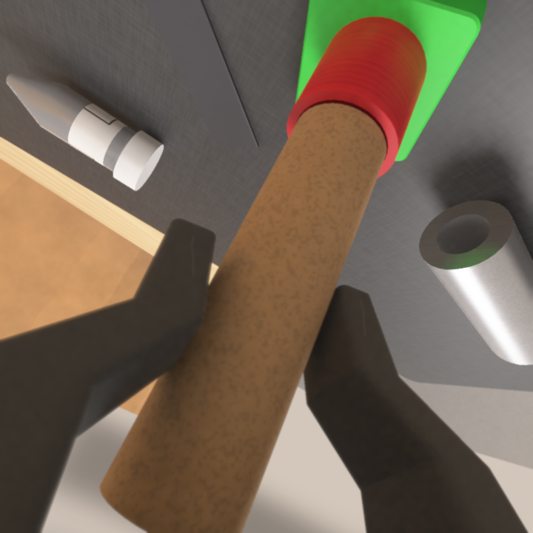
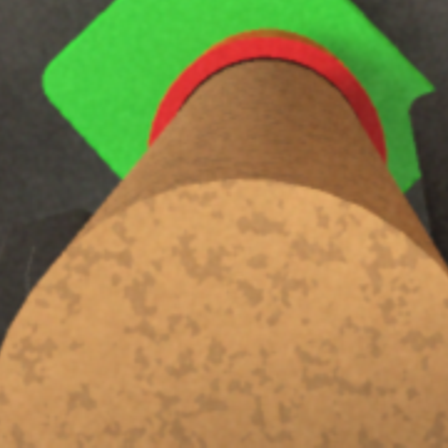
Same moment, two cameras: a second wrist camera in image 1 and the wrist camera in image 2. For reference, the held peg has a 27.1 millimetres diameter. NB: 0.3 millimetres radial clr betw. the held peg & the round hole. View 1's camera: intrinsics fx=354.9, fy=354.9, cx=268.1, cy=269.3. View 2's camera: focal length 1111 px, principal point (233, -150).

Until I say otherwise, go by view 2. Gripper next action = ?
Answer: It's lined up and straight, so slide it straight in.
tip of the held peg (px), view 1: (338, 145)
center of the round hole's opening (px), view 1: (339, 142)
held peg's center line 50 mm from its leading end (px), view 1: (269, 294)
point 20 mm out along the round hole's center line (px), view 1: (315, 194)
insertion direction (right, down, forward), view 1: [0.40, -0.83, 0.38]
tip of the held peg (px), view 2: (267, 161)
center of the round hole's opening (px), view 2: (266, 158)
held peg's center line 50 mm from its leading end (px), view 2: (261, 244)
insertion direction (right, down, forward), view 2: [0.04, 0.13, 0.99]
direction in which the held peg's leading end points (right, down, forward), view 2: [0.04, 0.12, 0.99]
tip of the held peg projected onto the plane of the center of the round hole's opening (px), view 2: (267, 159)
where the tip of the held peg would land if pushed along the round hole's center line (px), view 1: (339, 142)
